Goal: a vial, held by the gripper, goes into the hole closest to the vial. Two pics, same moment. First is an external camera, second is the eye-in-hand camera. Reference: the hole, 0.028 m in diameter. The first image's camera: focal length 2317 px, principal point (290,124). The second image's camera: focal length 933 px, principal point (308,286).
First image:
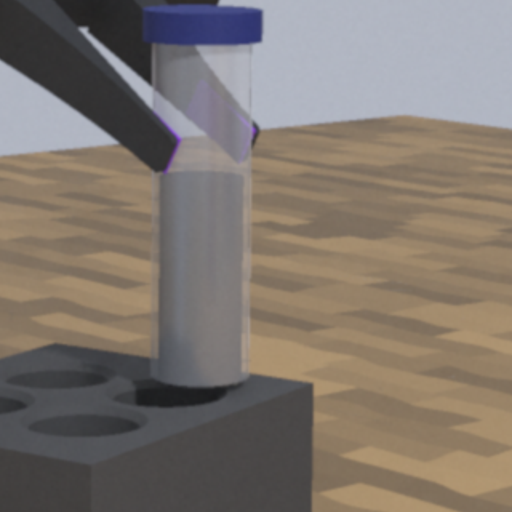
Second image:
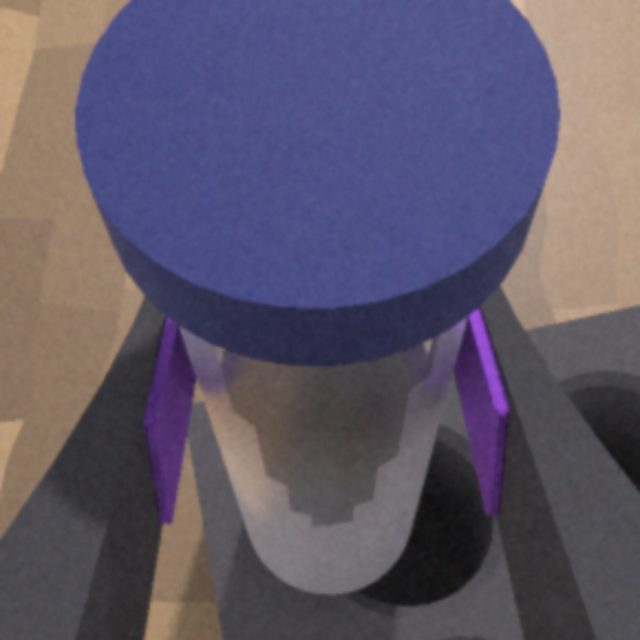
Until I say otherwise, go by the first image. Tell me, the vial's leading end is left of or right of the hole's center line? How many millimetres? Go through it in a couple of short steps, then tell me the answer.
Lower end at (199,378), hole at (166,392)
Gap along the axis ≈ 1.8 mm
Pushed straight in, it lands at (199,385)
Its miss has a component of 33.7 px right
Scale that way ≈ 3.81 px/mm
Offset = 33.7 / 3.81 = 8.8 mm
Final answer: 8.8 mm right

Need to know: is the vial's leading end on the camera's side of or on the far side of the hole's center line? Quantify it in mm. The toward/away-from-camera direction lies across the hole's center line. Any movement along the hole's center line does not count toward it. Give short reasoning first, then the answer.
The first image: lower end at (199,378), hole at (166,392)
The second image: lower end at (328,509), hole at (405,511)
Let g be the gap along the axis, d the offset away from the first image's camera, and s the offset to the right in the first image
s ≈ 8.8 mm
In the first image it looks 3.7 mm out along the axis: 0.97 g + 0.24 d = 3.7
In the second image it looks -2.7 mm out along the axis: 0.27 g - 0.86 d + 0.44 s = -2.7
Solving: g = 1.8 mm, d = 8.2 mm
Final answer: 8.2 mm to the far side

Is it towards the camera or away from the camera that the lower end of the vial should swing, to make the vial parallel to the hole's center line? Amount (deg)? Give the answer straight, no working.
0°

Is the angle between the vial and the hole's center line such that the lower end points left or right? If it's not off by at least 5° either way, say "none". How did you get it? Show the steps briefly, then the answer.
Lower end at (199,378)
50 mm back along its center line: (201,191)
If it were straight, that would be at (201,191)
The difference has a component of 0.0 px right
At about 3.83 px/mm, that's 0.0 / 3.83 = 0.0 mm
Its top leans asin(0.0 / 50) = 0° that way
Final answer: none
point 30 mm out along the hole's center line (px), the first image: (166,279)
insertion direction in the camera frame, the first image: [-0.01, 0.99, 0.12]
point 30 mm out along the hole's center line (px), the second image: (420,448)
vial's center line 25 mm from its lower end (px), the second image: (327,458)
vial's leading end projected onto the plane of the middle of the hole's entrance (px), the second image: (328,512)
